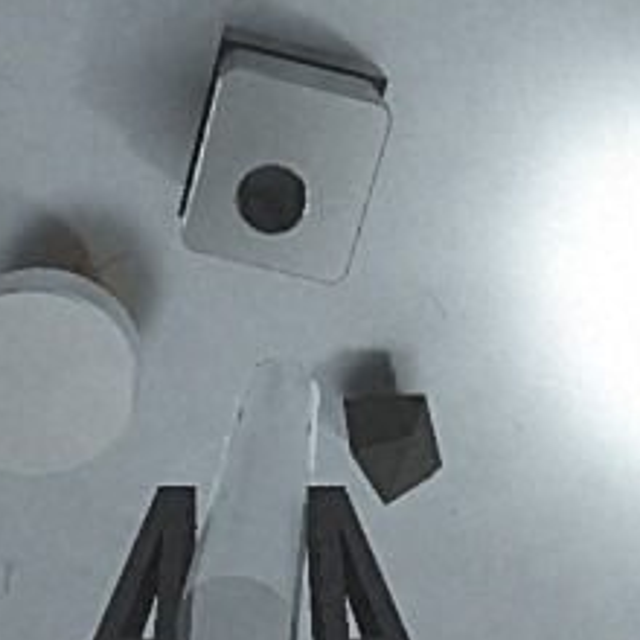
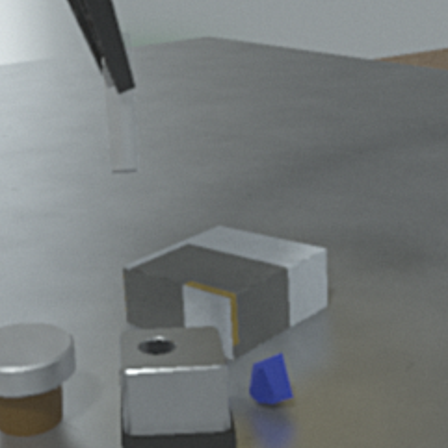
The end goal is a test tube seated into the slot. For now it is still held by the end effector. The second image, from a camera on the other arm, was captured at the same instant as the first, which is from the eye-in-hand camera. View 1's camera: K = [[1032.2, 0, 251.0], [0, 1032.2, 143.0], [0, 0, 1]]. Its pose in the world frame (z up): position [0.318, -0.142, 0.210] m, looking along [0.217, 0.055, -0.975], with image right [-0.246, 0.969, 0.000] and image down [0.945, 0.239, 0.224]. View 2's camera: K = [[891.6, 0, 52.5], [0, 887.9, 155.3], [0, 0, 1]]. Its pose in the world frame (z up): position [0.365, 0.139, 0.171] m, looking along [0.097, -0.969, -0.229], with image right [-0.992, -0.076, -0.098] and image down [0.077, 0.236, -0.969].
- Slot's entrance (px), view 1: [271, 200]
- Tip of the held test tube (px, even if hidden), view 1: [280, 393]
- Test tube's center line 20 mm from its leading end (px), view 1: [263, 481]
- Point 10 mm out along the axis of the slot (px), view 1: [272, 217]
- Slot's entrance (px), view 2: [157, 346]
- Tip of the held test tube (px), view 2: [124, 171]
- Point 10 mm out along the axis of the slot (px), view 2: [154, 317]
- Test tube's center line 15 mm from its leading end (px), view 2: [121, 122]
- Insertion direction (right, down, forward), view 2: [0.10, 0.97, 0.23]
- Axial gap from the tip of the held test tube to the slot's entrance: 59.3 mm
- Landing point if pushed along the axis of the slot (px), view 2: [139, 349]
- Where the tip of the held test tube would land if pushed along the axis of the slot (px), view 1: [270, 233]
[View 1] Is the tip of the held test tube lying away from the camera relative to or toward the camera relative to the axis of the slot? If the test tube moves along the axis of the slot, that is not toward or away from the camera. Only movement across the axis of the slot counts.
Away
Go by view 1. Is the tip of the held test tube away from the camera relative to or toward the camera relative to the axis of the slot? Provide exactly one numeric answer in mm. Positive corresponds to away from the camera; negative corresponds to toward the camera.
5.8
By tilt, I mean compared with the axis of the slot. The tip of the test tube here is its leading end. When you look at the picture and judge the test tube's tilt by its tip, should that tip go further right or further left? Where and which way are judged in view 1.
The tip should go further left.
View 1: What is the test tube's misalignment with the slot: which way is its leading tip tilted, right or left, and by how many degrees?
Right, 5.8 degrees
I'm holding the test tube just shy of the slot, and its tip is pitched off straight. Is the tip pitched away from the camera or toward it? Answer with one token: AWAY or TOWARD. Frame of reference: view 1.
AWAY
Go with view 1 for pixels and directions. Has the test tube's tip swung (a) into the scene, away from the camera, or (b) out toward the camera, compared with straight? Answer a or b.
a
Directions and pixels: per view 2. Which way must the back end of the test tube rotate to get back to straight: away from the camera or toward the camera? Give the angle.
Toward the camera, 6.4°
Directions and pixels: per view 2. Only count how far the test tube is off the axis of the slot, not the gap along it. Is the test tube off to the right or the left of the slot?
It's off to the left.
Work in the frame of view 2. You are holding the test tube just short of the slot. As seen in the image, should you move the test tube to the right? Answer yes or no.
Yes
